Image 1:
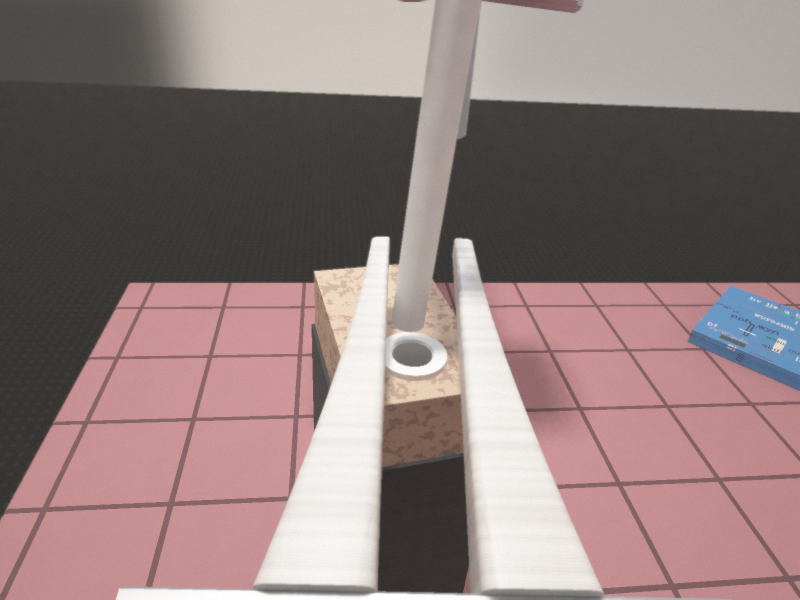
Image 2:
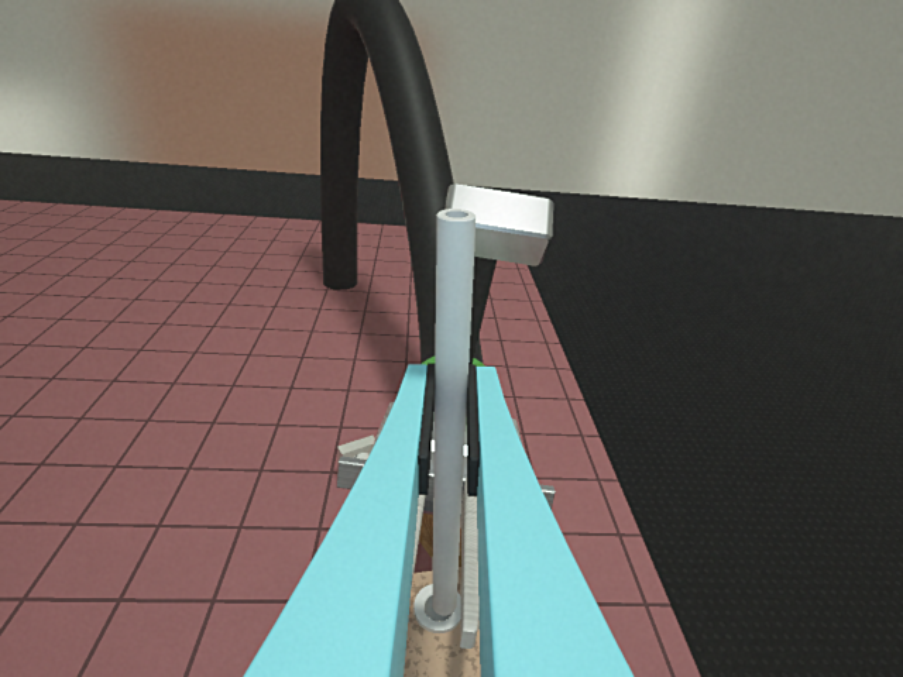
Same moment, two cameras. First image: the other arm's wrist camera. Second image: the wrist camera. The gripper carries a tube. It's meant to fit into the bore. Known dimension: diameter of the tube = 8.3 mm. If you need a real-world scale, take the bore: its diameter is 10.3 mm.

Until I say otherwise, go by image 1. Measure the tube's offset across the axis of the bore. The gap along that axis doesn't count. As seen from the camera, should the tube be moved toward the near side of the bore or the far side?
near

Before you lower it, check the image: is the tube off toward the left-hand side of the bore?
Yes

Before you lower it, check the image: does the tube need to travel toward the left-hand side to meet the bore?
No

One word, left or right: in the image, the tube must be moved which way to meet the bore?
right

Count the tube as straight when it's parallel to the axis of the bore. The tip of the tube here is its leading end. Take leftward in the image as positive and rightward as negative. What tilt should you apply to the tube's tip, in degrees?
-3°

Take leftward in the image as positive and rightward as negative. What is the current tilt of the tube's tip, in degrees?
3°

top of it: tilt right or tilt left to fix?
left
